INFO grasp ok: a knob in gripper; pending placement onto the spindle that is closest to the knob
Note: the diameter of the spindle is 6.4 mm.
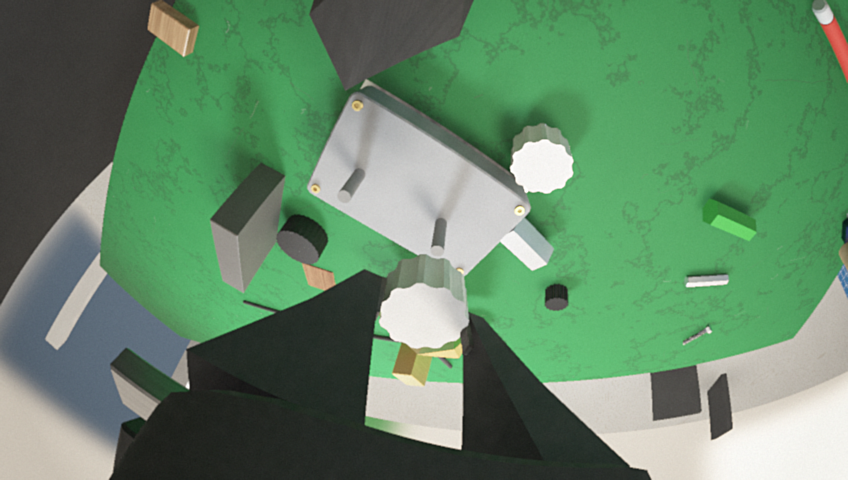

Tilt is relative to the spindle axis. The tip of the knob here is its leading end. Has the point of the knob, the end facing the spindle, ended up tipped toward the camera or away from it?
Away from it
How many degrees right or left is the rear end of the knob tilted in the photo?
3° right.
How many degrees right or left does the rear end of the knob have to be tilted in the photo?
3° left.
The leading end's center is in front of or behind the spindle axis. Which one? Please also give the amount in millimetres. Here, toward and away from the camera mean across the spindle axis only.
in front, 6 mm
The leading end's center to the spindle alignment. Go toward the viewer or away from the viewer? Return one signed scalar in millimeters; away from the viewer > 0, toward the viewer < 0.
6
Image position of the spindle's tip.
[437, 251]
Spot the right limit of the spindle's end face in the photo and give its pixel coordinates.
[443, 252]
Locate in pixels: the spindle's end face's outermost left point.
[430, 250]
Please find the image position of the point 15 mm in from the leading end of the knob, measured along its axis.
[423, 315]
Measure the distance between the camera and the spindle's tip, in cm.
14.8 cm
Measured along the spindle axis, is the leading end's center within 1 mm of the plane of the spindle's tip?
no
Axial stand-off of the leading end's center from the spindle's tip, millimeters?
31 mm
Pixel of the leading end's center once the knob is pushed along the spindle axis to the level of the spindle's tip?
[433, 240]
